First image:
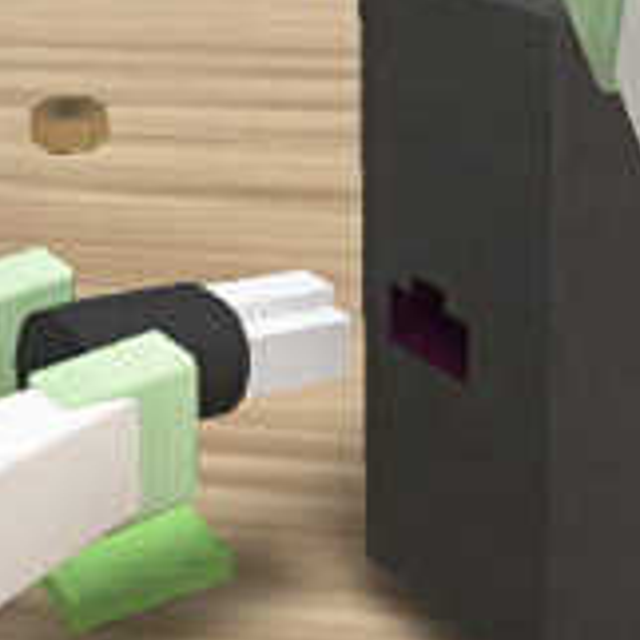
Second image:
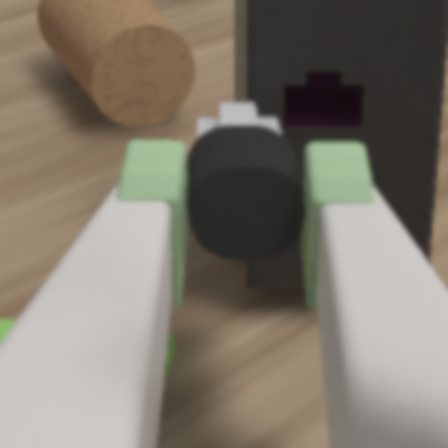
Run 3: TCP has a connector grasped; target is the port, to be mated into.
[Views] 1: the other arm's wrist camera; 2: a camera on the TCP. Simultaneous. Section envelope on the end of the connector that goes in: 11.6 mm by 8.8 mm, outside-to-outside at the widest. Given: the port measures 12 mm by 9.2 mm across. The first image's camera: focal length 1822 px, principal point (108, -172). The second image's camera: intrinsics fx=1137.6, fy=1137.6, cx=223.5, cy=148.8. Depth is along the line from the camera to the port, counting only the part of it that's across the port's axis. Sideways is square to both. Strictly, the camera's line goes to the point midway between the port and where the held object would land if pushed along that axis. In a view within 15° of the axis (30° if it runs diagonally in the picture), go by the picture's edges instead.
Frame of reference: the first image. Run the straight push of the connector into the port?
Not yet. Tilt the connector's tail end 6.9 deg down in the image and 8.2 deg farther from the camera, pivoting on its tip. Shift the connector 5 mm down in the image and 13 mm closer to the camera. Then guide it straight in.
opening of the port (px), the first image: (428, 332)
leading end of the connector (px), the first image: (314, 326)
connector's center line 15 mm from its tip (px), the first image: (207, 346)
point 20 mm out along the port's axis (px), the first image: (276, 392)
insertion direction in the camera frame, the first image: [0.84, -0.15, 0.51]
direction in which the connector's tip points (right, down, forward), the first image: [0.81, 0.02, 0.58]
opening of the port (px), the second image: (323, 105)
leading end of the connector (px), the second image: (236, 139)
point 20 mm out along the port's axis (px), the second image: (332, 165)
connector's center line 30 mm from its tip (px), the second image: (245, 202)
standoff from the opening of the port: 5 mm
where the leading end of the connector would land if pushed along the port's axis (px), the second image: (236, 125)
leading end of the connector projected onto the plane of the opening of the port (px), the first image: (348, 313)
